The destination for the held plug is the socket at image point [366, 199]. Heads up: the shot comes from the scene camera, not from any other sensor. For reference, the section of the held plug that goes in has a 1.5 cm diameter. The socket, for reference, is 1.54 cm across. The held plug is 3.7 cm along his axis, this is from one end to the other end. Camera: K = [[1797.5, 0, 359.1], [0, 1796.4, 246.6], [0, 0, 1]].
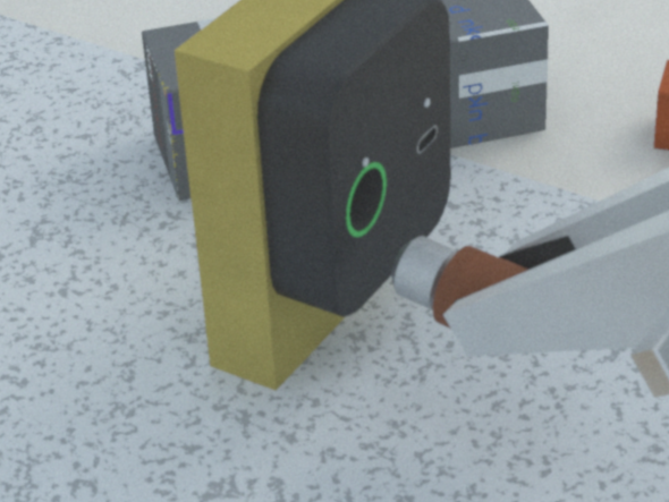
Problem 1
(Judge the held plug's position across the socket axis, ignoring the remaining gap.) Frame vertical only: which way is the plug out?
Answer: Toward the bottom
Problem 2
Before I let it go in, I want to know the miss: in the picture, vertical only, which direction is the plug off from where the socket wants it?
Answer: Down
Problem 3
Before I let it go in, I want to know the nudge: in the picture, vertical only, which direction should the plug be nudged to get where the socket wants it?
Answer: Up
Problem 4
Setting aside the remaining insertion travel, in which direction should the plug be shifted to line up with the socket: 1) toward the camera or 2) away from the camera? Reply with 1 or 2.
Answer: 1
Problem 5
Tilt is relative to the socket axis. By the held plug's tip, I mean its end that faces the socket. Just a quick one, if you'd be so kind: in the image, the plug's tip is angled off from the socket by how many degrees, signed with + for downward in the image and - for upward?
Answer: -5°
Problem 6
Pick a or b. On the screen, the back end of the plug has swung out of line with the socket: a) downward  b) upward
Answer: a
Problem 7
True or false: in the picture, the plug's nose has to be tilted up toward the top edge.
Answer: False
